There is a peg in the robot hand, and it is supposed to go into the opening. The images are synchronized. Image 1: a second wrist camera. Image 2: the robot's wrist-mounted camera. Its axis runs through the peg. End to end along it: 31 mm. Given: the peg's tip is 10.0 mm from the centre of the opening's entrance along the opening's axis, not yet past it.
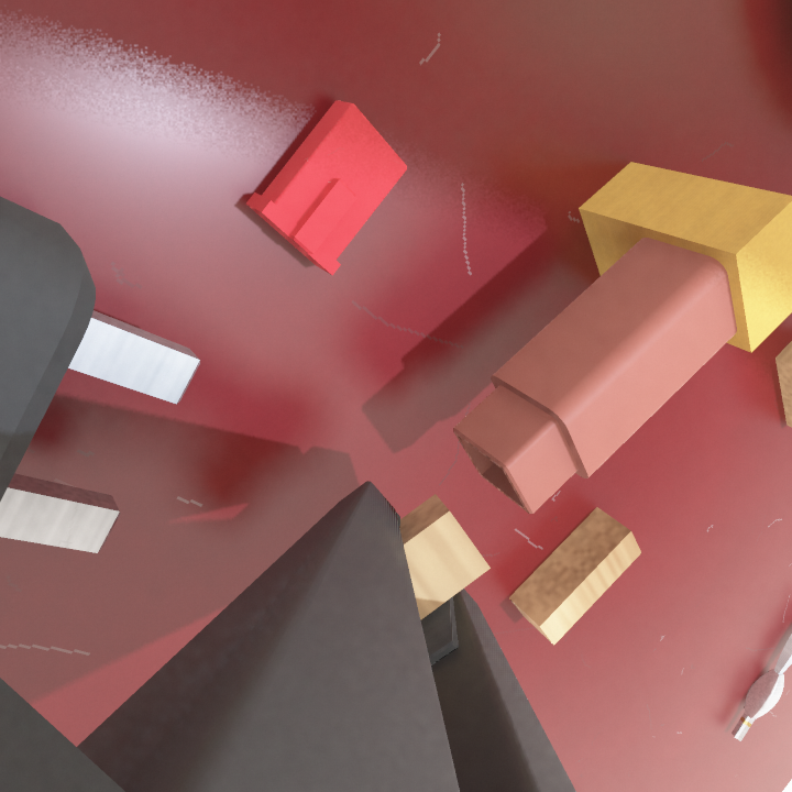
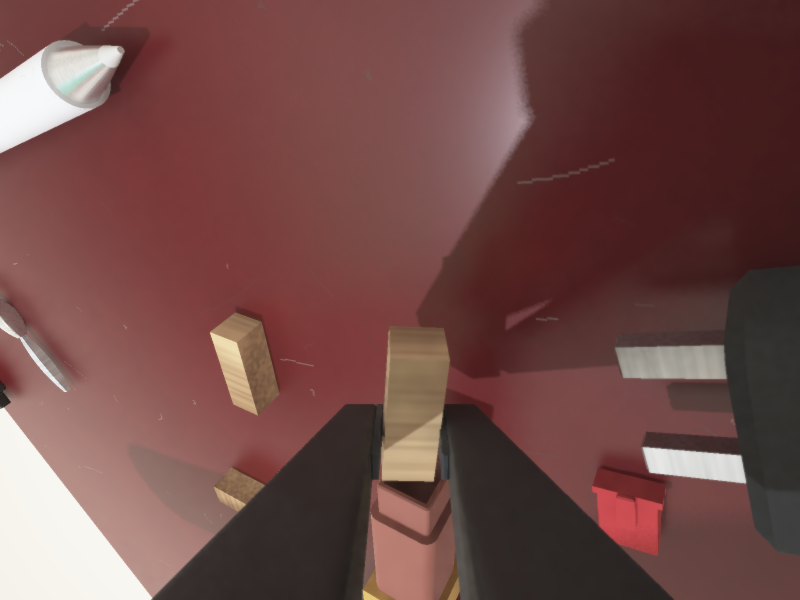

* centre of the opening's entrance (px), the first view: [491, 472]
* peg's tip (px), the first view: [461, 529]
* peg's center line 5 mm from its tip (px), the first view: [435, 548]
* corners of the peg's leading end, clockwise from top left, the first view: [435, 493], [449, 510], [490, 568], [472, 546]
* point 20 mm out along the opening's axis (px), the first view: [399, 558]
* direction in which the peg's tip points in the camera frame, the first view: [0.81, -0.58, 0.06]
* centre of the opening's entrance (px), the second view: [415, 474]
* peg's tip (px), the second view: [406, 461]
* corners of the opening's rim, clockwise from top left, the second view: [406, 448], [447, 466], [426, 504], [383, 483]
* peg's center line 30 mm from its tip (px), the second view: [417, 347]
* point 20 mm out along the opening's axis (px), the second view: [416, 417]
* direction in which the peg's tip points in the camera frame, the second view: [-0.06, 0.87, 0.49]
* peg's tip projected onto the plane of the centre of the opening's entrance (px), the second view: [407, 488]
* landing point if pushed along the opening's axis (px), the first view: [508, 485]

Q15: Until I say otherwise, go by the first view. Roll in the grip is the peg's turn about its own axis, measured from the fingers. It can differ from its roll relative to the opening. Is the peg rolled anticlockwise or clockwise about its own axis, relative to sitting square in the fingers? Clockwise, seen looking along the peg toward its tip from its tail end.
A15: anticlockwise

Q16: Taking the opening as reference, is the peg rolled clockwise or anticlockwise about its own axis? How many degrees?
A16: anticlockwise, 31 degrees

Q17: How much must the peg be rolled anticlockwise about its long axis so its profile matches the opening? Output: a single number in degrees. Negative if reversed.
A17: -31

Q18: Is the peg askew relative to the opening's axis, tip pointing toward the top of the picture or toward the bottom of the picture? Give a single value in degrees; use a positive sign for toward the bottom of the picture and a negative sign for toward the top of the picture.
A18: 7

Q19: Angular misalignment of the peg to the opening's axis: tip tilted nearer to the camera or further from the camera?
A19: nearer

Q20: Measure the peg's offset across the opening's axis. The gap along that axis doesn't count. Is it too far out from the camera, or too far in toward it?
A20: Too far in toward the camera, 3 mm.

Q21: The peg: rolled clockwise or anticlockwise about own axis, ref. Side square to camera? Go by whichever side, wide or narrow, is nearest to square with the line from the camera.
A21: clockwise

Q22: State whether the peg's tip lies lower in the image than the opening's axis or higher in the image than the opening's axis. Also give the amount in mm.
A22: lower, 3 mm

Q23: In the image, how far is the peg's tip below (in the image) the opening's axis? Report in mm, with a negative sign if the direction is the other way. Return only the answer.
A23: 3

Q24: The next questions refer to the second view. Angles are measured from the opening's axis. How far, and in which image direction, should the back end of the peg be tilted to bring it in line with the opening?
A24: 4° to the left
